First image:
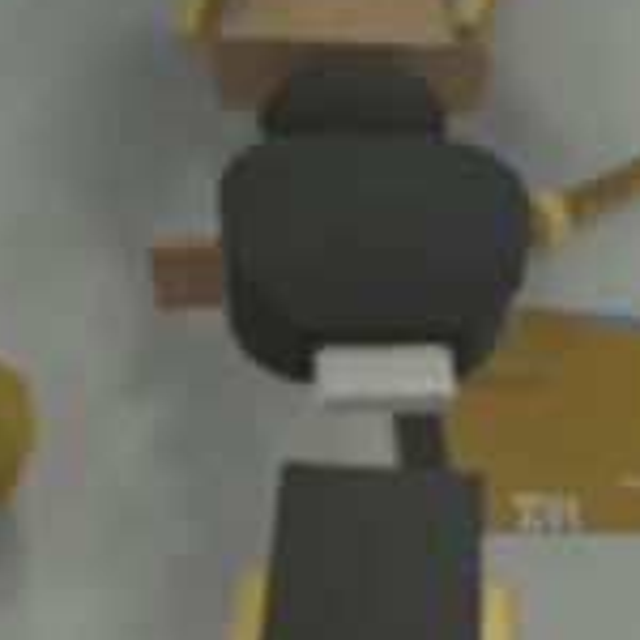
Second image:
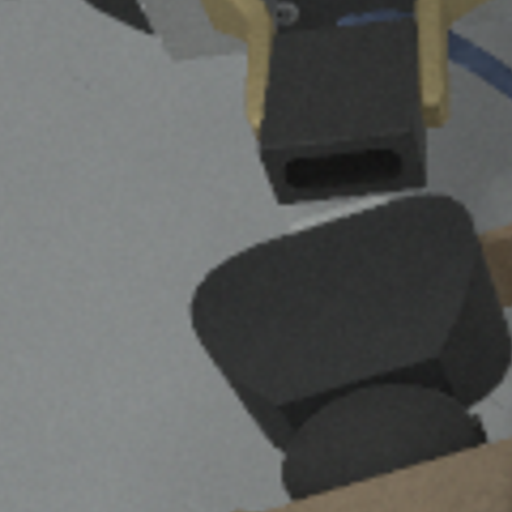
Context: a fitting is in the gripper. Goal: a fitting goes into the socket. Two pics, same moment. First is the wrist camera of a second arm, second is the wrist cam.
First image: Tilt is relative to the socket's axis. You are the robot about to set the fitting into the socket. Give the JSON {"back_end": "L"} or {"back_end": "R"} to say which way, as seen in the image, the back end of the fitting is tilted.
{"back_end": "L"}

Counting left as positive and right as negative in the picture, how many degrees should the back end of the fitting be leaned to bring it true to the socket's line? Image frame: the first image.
-9°
